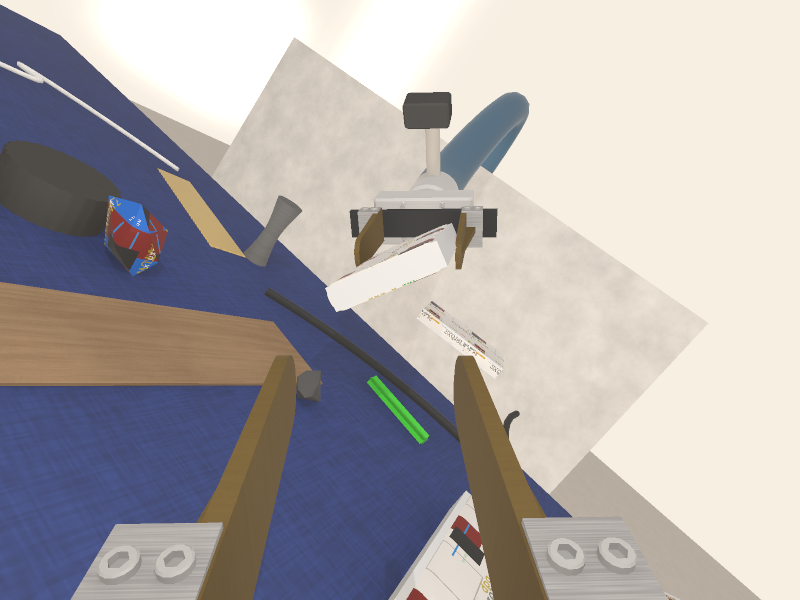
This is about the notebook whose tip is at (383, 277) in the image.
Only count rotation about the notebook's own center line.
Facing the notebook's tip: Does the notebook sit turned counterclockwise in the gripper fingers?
yes
